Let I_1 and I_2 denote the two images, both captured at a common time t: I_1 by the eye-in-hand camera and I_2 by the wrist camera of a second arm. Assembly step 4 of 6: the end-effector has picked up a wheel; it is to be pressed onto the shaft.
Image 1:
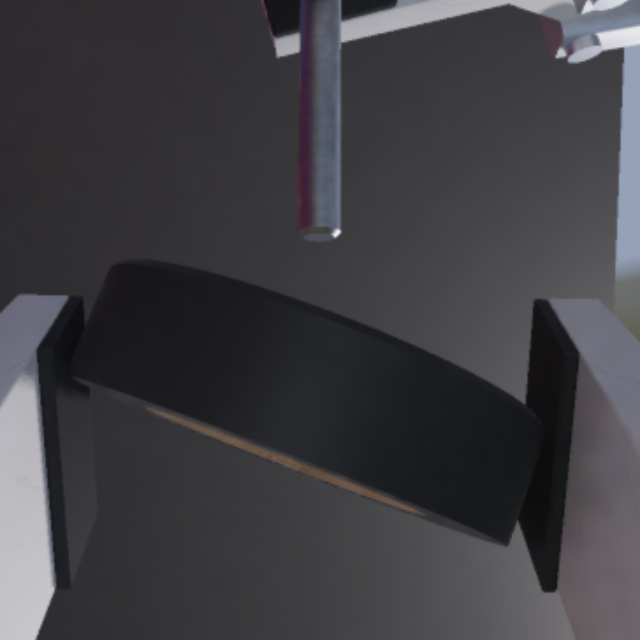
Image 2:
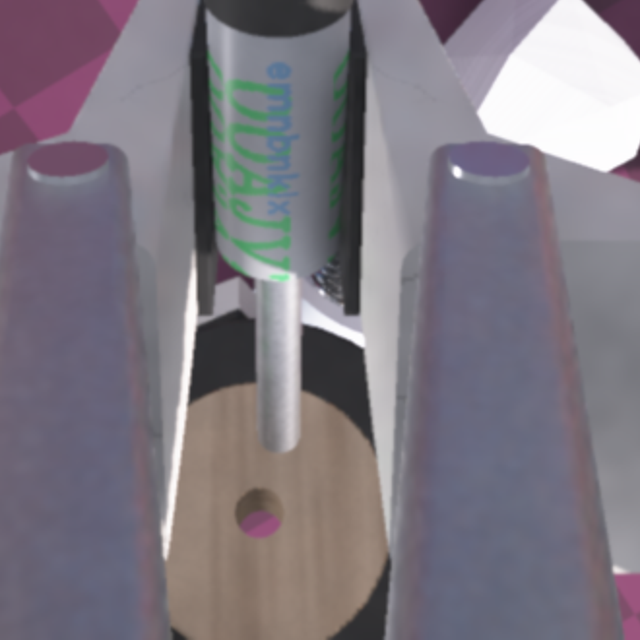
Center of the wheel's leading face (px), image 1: (327, 349)
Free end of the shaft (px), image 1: (319, 237)
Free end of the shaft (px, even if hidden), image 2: (278, 438)
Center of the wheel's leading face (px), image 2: (259, 512)
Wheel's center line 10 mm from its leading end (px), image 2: (260, 532)
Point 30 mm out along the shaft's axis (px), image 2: (278, 596)
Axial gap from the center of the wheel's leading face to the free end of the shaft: 11.6 mm
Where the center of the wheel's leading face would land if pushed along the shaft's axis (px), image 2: (258, 446)
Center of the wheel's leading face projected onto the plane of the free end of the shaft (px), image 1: (328, 232)
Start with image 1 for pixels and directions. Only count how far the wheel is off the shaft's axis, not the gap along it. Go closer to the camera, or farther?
Farther.
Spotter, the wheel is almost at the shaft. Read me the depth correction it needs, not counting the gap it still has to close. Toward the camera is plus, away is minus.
-2.1 mm
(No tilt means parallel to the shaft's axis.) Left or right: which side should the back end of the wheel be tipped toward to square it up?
Right
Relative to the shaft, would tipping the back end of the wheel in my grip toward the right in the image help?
Yes
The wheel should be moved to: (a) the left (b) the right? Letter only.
a
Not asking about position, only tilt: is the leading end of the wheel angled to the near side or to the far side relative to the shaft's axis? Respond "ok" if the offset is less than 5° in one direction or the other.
ok
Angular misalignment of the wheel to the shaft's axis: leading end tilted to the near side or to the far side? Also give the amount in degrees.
Near side, 1°
